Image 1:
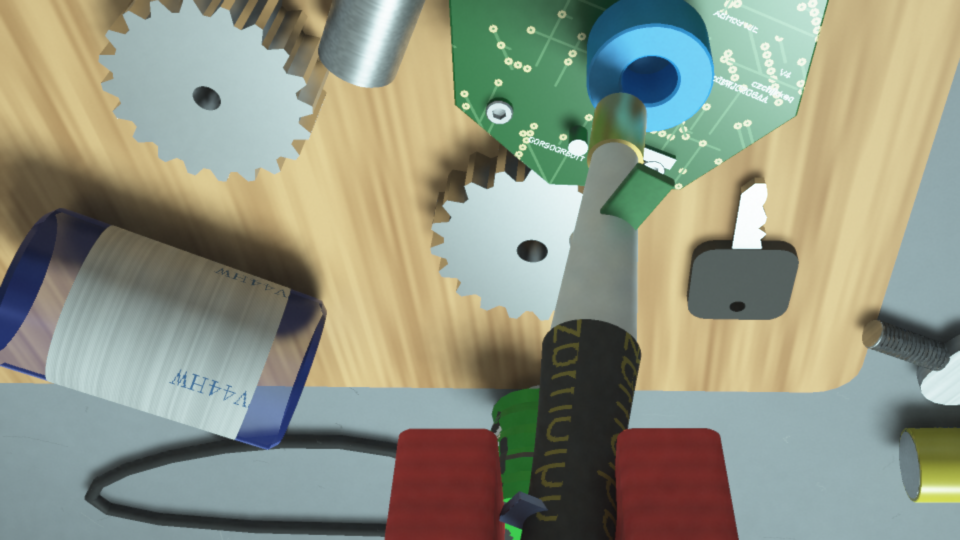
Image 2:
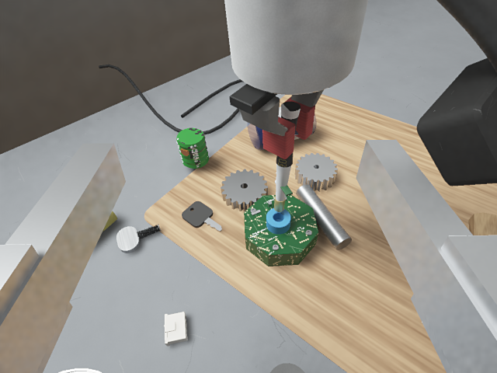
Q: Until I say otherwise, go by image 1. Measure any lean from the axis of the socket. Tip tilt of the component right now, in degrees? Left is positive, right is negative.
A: -5°
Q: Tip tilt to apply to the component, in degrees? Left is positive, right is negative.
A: +5°
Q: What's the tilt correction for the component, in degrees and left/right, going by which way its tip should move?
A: 5° left
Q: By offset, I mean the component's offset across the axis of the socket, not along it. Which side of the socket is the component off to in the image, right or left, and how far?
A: Left, 5.0 mm
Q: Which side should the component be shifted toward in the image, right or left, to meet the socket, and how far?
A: Right, 5.0 mm
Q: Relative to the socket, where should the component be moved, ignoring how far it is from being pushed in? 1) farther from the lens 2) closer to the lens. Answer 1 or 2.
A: 2
